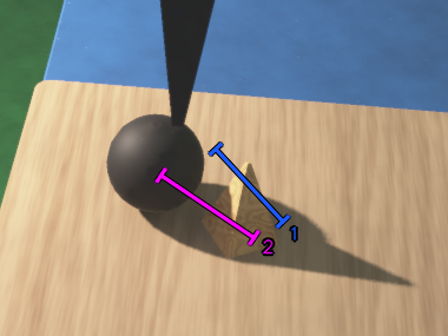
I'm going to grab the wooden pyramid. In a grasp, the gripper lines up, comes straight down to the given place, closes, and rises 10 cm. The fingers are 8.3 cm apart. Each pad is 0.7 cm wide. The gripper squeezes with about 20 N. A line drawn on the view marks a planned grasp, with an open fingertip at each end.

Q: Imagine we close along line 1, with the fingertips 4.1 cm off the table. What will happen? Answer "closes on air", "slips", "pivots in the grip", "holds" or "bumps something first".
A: holds
